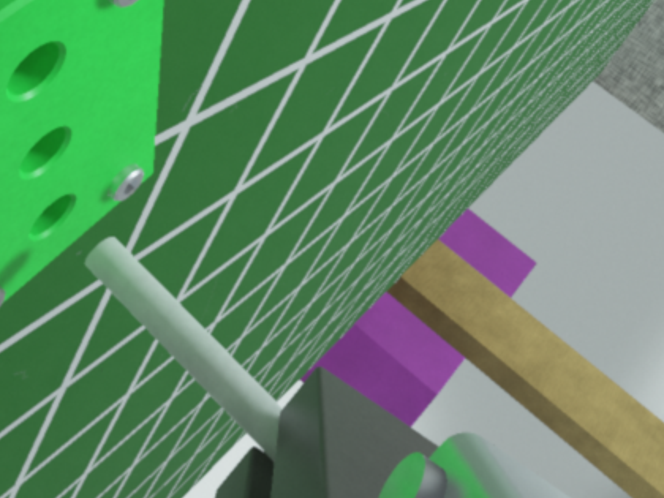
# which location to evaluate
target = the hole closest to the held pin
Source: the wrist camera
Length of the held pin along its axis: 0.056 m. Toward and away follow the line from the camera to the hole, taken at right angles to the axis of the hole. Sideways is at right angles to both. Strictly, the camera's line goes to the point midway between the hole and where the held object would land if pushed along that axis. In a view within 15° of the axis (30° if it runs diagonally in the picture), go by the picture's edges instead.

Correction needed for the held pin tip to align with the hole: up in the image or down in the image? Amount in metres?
down, 0.0006 m
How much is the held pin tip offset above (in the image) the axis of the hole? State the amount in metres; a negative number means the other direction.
0.0006
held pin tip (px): (100, 251)
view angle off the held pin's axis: 70°
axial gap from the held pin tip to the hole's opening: 0.0059 m
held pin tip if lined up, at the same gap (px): (93, 253)
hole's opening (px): (53, 217)
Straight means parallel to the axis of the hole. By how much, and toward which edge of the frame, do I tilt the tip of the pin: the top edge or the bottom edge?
3° toward the bottom edge
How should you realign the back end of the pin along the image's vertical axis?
Tilt it up
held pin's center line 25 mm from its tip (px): (270, 426)
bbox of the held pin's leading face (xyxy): [84, 237, 115, 266]
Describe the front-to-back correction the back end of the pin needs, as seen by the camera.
Leaning away from the camera
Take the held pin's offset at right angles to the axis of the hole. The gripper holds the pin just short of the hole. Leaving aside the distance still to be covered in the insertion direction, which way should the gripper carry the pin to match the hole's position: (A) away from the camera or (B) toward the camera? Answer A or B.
B
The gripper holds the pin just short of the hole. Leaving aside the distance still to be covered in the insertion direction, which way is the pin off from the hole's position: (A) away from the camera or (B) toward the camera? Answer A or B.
A
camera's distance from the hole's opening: 10.9 cm
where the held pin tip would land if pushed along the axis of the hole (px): (60, 215)
